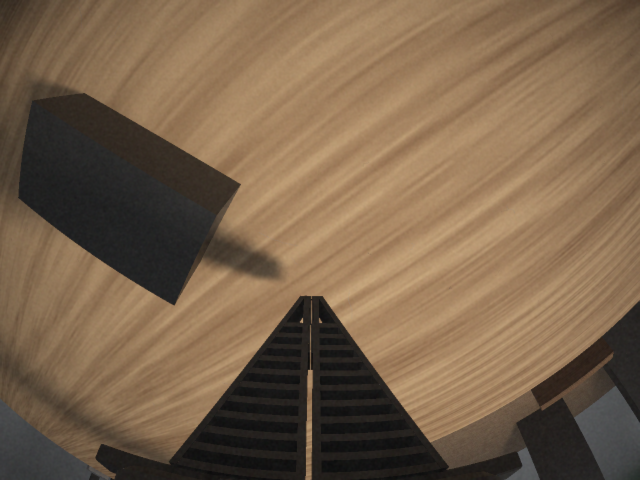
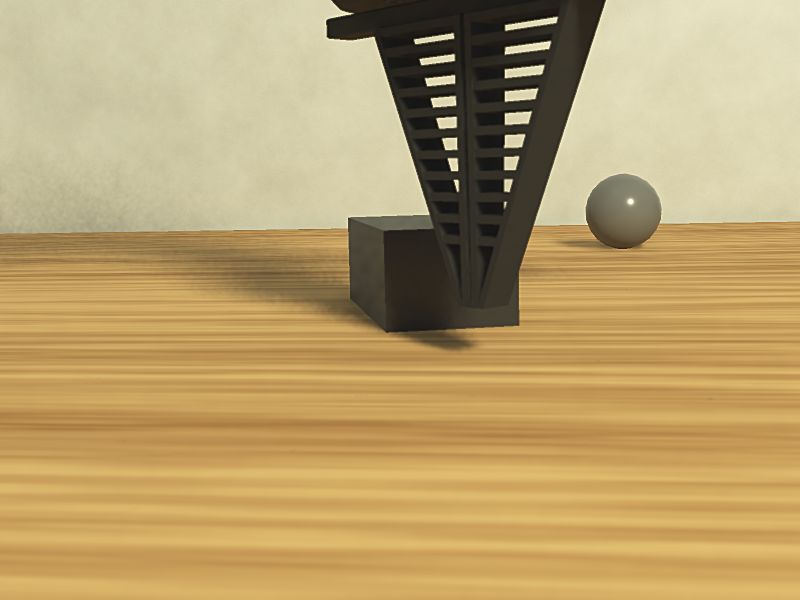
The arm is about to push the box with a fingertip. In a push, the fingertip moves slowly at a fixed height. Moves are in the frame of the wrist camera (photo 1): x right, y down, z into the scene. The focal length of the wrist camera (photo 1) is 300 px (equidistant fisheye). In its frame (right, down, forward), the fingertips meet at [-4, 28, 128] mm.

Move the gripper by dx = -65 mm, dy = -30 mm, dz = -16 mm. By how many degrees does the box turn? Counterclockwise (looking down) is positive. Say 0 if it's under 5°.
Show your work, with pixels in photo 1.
The push goes from [311, 305] to [155, 235].
In photo 1, it goes mostly left.
The center of mass is at [116, 188].
The push's line passes below the center of mass.
Pushing left, below the center of mass, turns it clockwise.
Answer: -13

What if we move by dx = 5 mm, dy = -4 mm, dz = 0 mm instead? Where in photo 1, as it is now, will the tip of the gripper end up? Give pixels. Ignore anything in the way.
[322, 296]

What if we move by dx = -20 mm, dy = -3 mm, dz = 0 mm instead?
[264, 297]

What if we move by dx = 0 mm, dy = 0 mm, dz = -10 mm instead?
[310, 310]

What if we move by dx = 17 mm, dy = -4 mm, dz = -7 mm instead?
[352, 298]

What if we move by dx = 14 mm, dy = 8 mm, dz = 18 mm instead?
[341, 313]
